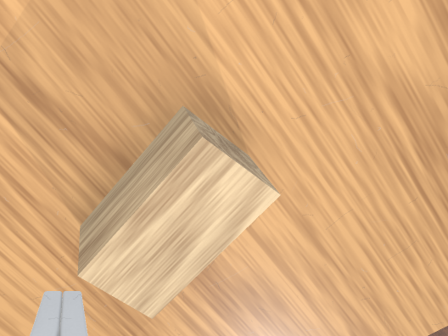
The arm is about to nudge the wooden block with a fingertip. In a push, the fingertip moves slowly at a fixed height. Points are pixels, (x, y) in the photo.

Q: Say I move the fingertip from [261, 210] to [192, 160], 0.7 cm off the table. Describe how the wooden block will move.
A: It slides, and turns counterclockwise by about 35° (seen from above).
